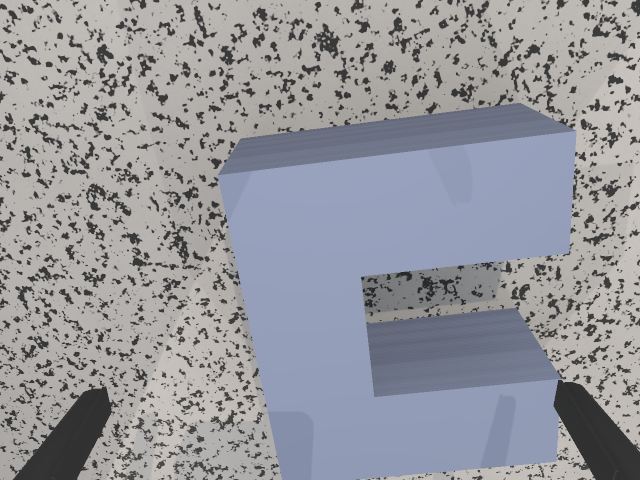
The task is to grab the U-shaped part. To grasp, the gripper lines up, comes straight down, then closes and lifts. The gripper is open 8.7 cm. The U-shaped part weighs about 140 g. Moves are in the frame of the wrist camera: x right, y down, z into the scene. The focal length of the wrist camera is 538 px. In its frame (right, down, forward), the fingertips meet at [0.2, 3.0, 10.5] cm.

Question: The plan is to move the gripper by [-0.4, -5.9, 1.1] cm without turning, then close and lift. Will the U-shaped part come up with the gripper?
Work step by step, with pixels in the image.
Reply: Open fingertips: [112, 112] and [517, 103]
Their height above the table: 2.1 cm
Way in: clear.
Between the pads: nothing. They close 0.1 cm to the side of it.
Answer: No.

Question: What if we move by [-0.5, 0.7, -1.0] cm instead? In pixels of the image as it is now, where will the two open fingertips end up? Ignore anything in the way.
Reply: [62, 454] and [553, 448]

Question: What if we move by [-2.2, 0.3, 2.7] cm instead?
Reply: [60, 379] and [415, 374]

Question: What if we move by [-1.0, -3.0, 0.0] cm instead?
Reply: [58, 243] and [503, 235]
